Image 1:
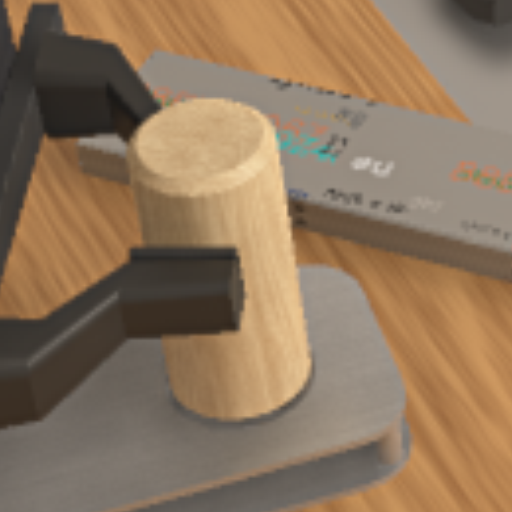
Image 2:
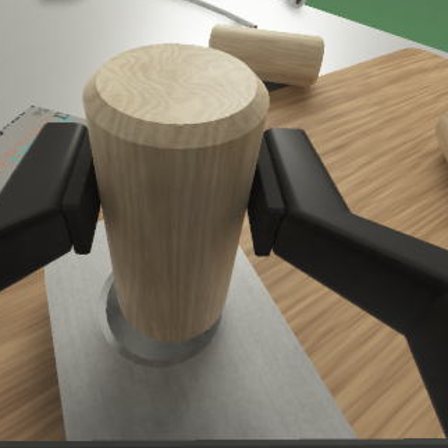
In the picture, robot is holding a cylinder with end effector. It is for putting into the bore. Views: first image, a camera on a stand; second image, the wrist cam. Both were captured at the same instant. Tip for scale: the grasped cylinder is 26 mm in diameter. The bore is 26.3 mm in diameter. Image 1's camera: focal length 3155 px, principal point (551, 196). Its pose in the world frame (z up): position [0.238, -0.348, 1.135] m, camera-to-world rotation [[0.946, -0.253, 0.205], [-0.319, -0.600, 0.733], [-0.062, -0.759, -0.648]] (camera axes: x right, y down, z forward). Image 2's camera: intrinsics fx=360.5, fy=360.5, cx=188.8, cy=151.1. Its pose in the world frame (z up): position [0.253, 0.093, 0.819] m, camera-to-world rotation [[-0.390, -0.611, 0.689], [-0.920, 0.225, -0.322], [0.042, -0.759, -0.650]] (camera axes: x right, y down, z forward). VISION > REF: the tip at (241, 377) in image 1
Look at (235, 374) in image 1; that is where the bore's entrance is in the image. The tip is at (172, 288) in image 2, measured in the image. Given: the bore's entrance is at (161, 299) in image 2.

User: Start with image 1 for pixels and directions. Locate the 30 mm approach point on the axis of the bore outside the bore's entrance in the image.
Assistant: (214, 253)
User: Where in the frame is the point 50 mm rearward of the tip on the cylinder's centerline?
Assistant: (205, 169)
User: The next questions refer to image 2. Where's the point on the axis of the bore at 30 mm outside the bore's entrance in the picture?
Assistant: (160, 220)
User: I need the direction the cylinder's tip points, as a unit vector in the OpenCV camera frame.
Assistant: [-0.04, 0.76, 0.65]
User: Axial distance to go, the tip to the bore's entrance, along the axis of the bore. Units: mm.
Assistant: 1.9 mm
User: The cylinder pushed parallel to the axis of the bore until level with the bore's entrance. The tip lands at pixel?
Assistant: (172, 292)
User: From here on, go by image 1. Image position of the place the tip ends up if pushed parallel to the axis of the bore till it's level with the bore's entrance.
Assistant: (242, 384)
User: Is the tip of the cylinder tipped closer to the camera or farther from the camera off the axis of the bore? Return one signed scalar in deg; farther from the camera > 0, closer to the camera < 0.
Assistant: 0.0
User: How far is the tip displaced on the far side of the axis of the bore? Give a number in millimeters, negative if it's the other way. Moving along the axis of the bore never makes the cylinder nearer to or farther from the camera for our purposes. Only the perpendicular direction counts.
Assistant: -3.0
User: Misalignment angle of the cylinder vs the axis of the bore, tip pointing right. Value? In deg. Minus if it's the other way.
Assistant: 0.0
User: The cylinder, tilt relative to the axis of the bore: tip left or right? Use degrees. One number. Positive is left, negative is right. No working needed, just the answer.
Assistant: 0.0
